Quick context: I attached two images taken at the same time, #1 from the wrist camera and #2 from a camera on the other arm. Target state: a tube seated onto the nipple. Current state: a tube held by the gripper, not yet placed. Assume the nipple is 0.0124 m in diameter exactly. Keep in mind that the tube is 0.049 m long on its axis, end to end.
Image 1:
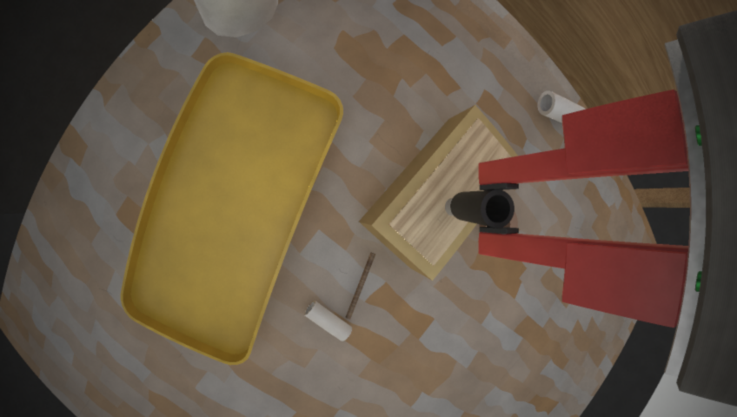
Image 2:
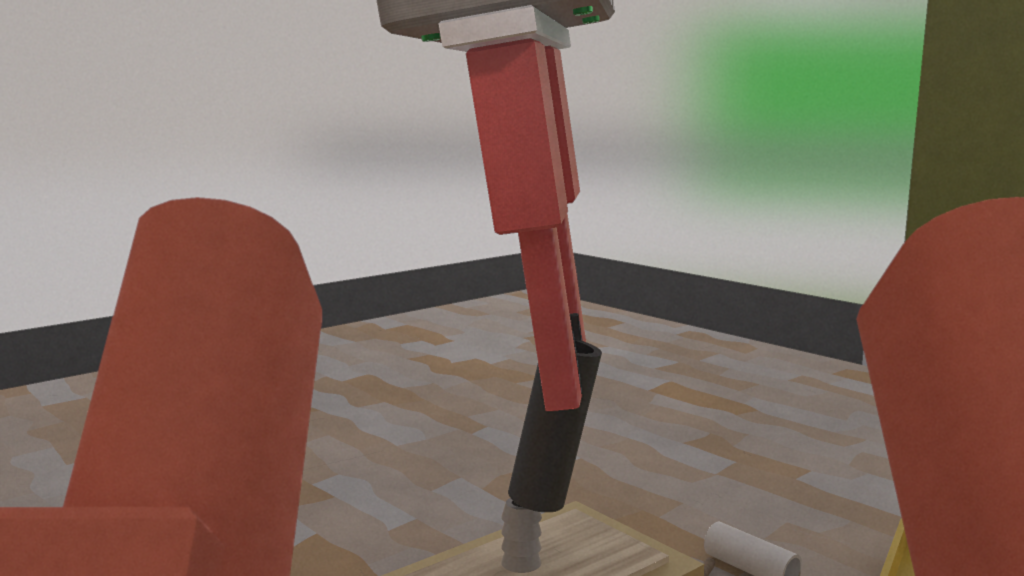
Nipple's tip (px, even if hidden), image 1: [468, 207]
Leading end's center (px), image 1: [463, 206]
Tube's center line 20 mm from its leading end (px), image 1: [475, 207]
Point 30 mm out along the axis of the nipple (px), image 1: [497, 207]
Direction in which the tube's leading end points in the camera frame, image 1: [-0.02, -0.03, 1.00]
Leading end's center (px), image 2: [535, 498]
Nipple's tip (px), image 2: [521, 502]
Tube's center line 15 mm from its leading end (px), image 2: [546, 453]
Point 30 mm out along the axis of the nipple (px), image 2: [522, 408]
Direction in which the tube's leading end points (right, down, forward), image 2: [-0.21, 0.95, 0.22]
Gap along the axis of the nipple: 1.9 mm
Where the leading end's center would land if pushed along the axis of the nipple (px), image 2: [535, 504]
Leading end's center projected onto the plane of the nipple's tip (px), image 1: [462, 206]

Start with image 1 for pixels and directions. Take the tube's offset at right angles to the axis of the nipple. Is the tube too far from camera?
No

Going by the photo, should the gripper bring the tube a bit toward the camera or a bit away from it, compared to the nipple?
A bit away from the camera, 4.4 mm.

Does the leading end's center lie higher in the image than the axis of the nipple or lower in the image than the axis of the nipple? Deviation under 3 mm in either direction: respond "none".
none

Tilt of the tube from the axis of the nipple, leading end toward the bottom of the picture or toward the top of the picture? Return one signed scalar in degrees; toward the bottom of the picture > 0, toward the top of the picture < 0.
-1

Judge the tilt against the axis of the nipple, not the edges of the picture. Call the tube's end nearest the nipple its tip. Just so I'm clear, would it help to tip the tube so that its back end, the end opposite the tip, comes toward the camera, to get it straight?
No

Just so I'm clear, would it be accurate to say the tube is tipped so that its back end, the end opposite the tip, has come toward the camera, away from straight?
Yes

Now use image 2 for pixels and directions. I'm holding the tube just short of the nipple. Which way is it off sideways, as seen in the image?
Right.

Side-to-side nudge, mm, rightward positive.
-4.3 mm
